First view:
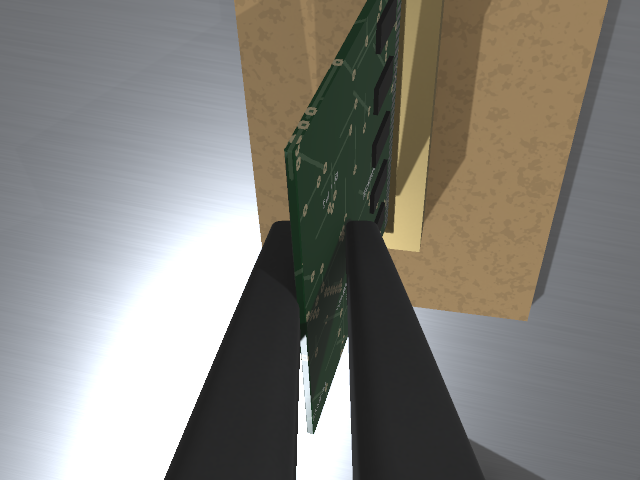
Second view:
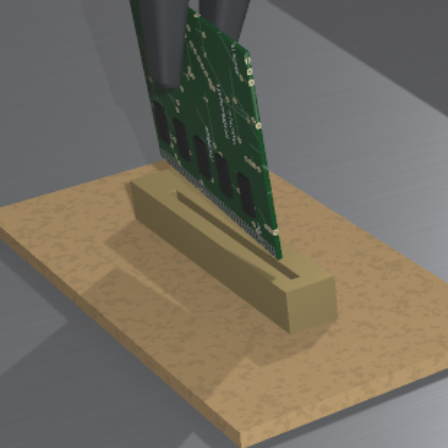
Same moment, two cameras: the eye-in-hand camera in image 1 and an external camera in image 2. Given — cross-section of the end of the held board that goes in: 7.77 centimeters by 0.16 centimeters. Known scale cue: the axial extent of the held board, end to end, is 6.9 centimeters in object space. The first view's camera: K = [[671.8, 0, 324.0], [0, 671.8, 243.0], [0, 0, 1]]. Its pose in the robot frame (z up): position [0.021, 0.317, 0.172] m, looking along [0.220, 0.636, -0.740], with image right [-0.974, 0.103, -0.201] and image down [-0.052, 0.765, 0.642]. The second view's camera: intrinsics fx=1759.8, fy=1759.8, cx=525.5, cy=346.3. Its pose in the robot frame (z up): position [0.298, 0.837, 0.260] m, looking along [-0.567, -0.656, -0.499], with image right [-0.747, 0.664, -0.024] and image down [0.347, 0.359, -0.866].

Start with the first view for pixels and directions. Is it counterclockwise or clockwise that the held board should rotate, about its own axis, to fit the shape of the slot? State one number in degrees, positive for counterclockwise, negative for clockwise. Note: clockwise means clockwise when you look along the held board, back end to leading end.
+1
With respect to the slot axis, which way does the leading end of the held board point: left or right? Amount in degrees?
right, 5°
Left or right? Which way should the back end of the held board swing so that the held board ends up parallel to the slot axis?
right
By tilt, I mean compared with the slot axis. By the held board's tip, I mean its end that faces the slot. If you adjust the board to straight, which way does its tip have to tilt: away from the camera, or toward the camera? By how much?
Away from the camera, 6 degrees
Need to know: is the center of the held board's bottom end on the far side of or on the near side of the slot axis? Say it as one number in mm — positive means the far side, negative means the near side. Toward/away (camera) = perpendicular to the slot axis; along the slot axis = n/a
-6
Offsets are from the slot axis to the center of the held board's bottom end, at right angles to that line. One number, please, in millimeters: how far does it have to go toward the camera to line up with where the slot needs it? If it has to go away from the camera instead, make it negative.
-6 mm
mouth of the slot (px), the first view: (393, 114)
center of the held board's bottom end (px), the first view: (391, 107)
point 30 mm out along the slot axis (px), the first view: (377, 181)
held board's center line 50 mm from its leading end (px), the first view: (333, 250)
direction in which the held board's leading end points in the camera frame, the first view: [0.29, -0.69, 0.66]
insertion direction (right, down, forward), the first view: [0.20, -0.64, 0.74]
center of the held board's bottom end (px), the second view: (219, 205)
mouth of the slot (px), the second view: (230, 232)
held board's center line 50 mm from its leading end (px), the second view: (192, 62)
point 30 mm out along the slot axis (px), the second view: (220, 143)
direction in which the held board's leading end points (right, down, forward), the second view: [0.05, 0.79, 0.61]
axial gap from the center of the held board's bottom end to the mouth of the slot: 7 mm
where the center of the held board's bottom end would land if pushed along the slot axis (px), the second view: (221, 225)
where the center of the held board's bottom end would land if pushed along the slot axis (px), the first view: (395, 93)
